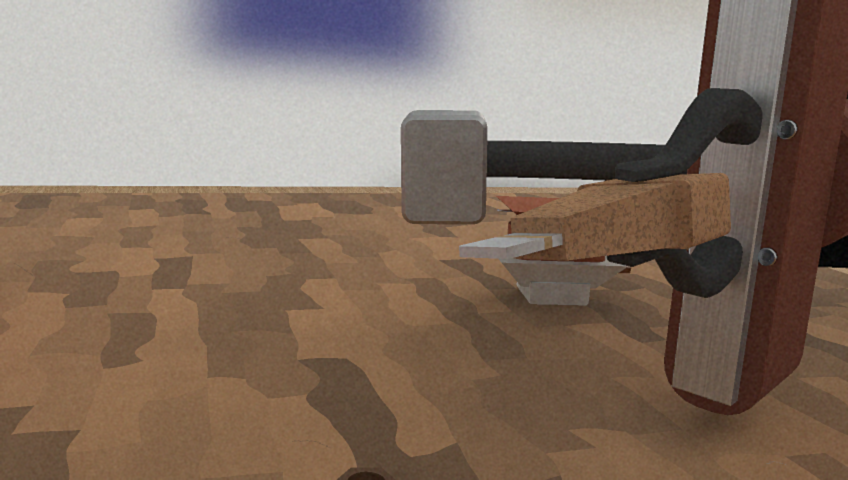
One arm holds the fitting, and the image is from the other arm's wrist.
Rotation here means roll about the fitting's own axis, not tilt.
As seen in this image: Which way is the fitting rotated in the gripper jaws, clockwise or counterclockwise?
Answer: counterclockwise
